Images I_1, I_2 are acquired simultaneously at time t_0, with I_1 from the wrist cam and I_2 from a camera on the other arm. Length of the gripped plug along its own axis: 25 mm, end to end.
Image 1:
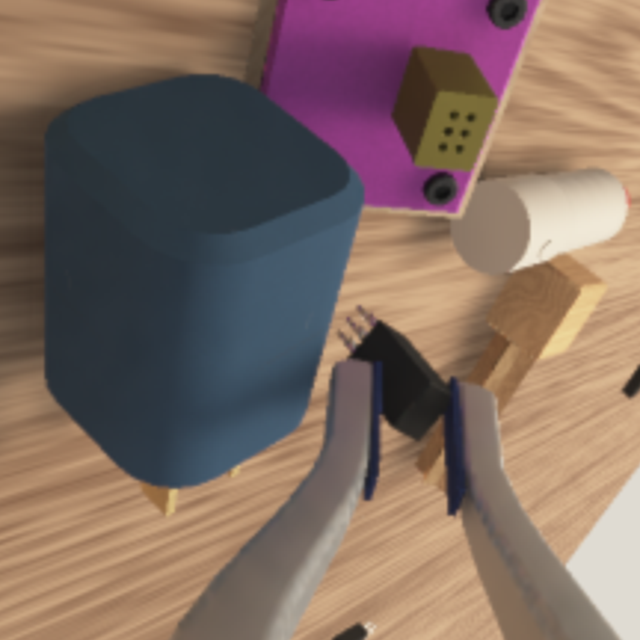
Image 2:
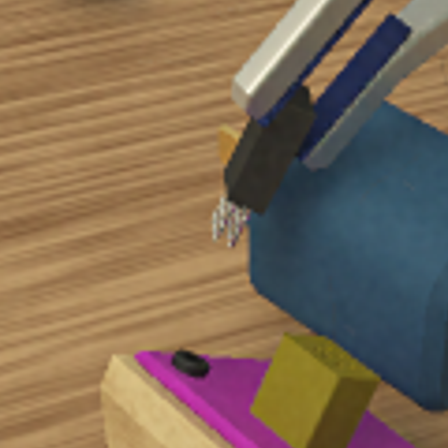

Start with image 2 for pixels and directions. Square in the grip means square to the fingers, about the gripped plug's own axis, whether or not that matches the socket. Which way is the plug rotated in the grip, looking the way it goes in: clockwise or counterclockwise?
clockwise
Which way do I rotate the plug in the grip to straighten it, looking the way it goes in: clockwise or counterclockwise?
counterclockwise
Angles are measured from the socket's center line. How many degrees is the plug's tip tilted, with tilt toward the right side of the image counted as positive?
-5°
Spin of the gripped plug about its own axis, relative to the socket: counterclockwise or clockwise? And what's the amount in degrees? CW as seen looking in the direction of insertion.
32° clockwise
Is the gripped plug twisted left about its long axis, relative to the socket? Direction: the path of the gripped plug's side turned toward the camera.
yes
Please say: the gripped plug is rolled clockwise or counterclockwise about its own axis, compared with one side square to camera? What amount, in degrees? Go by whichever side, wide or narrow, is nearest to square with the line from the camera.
Hard to tell from this view: somewhere between 9° counterclockwise and 53° counterclockwise. A closer look or another angle would help.
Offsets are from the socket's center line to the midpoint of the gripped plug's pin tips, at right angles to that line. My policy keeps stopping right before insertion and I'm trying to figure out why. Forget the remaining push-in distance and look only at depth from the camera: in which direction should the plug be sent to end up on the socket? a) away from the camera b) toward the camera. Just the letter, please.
b
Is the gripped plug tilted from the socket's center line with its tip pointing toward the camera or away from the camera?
away
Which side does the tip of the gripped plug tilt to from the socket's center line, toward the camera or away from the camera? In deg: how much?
13° away
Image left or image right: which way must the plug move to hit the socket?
Image right
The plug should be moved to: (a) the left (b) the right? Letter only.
b
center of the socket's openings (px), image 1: (456, 132)
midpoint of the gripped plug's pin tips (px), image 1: (354, 323)
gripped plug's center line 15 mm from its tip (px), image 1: (394, 374)
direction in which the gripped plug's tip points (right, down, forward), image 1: [-0.46, -0.54, 0.70]
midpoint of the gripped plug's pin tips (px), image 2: (221, 234)
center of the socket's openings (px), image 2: (332, 356)
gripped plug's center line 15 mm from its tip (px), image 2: (264, 152)
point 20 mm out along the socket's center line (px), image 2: (396, 222)
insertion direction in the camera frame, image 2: [-0.40, 0.82, 0.42]
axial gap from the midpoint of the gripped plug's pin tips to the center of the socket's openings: 2.2 mm
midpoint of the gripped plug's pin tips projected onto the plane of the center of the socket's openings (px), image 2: (216, 247)
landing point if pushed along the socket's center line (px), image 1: (350, 313)
